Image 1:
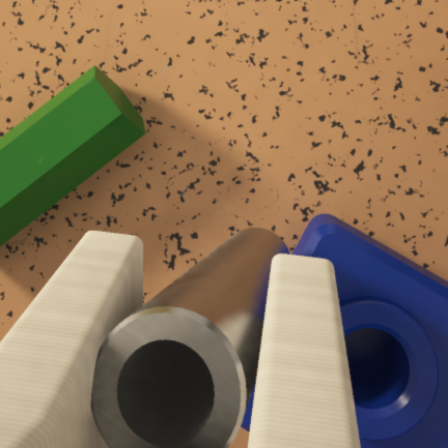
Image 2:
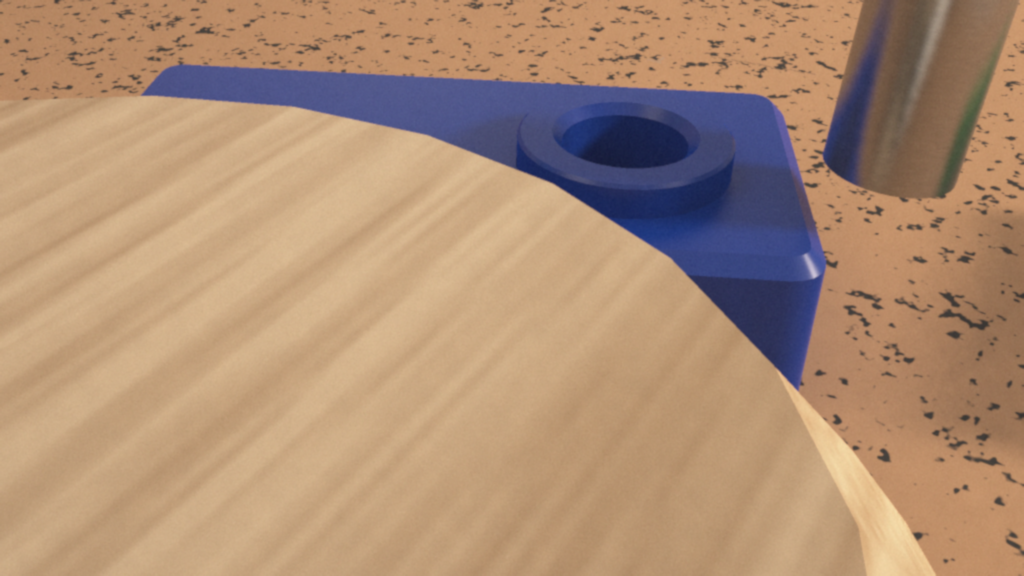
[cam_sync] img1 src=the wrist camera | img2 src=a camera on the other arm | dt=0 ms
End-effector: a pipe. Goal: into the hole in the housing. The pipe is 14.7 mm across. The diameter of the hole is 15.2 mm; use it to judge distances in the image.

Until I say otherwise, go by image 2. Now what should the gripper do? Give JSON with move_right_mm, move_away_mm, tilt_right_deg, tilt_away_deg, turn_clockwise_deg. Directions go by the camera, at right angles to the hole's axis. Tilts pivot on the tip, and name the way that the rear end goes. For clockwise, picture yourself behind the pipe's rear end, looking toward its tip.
{"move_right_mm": -30.0, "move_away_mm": 0.9, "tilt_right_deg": -3, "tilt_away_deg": -2, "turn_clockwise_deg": 0}

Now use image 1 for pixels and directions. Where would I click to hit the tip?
(255, 264)

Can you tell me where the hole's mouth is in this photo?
(371, 370)

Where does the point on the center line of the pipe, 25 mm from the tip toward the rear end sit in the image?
(235, 292)

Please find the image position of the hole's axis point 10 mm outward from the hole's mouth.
(378, 391)

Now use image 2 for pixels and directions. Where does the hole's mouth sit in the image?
(625, 133)

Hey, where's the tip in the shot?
(888, 166)

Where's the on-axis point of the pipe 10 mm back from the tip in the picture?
(913, 83)

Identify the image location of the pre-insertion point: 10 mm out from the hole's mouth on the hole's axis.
(633, 54)

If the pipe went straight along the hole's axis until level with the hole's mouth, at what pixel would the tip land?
(887, 171)

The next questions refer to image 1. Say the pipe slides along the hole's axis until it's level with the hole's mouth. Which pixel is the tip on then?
(255, 264)

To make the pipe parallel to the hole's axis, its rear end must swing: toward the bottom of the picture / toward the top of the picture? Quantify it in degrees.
1° down
